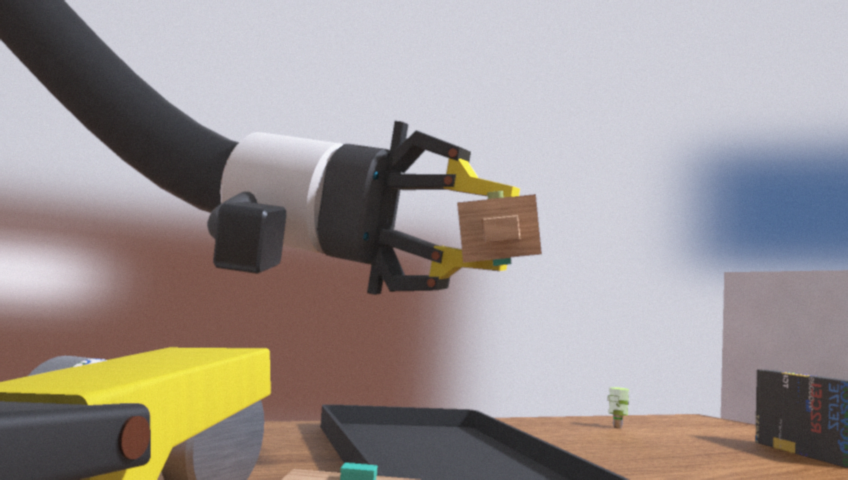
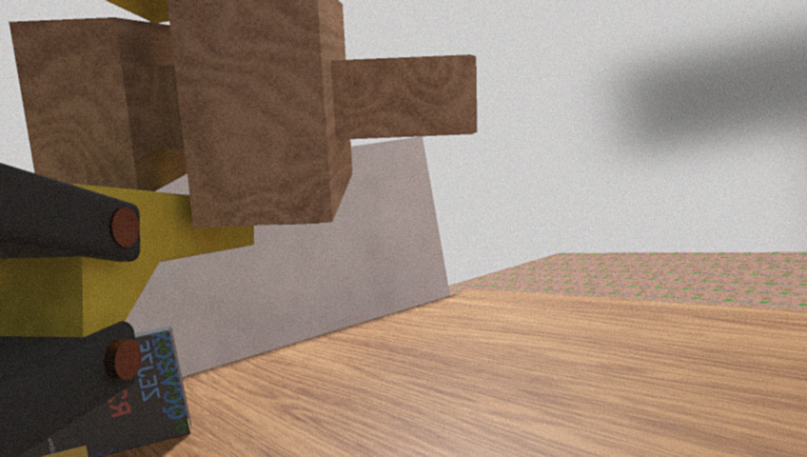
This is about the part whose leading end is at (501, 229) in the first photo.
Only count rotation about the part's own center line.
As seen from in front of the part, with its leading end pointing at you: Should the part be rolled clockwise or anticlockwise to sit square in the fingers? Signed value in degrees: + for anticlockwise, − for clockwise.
-15
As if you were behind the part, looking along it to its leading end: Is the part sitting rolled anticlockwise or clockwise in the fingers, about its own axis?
clockwise
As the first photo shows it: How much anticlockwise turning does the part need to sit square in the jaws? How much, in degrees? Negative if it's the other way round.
-15
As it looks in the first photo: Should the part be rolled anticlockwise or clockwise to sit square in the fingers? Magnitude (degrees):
clockwise, 15 deg
